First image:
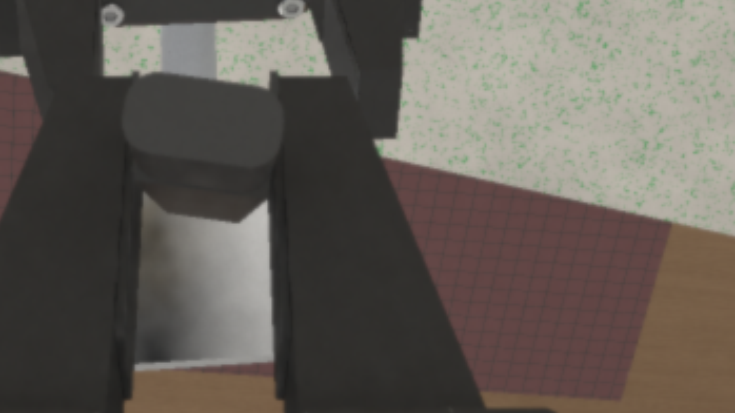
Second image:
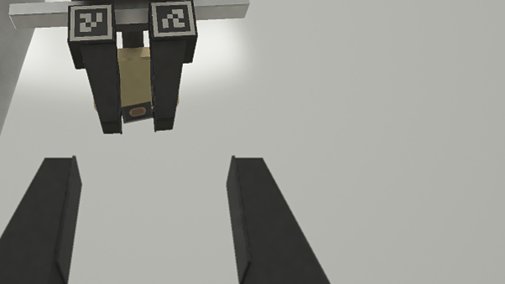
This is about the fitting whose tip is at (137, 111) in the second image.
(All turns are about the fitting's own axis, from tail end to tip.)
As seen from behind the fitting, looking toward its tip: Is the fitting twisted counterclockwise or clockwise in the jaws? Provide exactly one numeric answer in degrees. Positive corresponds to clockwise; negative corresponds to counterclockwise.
8
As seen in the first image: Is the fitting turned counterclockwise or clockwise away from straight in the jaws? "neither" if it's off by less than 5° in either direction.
clockwise
